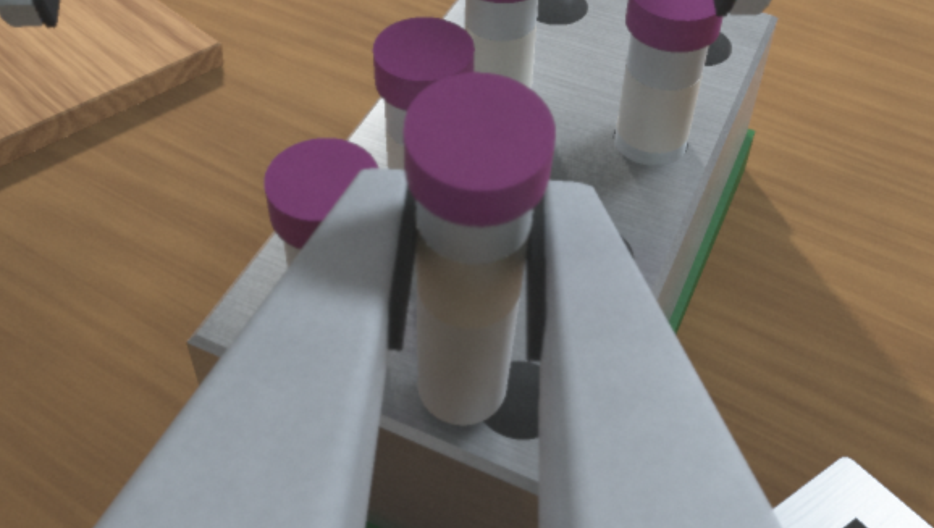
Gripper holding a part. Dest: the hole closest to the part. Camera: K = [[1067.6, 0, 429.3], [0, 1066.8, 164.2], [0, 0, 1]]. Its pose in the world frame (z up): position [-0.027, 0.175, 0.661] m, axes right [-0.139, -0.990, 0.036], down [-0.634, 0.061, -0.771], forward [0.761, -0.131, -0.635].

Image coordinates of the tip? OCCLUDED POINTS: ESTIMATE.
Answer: (461, 385)

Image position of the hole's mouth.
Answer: (520, 399)

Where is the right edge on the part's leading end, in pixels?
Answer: (501, 389)

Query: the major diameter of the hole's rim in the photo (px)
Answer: 92

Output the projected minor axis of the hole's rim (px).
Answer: 78

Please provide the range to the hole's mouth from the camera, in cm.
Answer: 18.1 cm

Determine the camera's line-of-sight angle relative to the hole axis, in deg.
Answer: 33

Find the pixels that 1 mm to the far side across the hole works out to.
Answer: 5.2

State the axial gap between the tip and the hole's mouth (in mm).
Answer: 3

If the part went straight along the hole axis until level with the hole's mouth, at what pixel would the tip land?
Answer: (461, 394)

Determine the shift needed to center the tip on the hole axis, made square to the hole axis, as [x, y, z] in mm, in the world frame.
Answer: [-2.3, -9.5, 0.4]

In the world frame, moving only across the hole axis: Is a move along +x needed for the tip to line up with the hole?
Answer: no

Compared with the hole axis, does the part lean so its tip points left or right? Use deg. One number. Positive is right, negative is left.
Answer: -2

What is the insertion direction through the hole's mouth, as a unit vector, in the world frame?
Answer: [0.09, -0.06, -0.99]

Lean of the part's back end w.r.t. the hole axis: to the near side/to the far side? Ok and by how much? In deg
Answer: 8° to the near side

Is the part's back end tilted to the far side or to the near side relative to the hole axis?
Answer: near side

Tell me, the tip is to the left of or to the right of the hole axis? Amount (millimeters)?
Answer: 10 mm left

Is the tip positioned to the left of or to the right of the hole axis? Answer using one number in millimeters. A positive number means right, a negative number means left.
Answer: -10

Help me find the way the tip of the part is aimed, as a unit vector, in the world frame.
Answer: [0.22, -0.06, -0.97]

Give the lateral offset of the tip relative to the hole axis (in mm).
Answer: 10
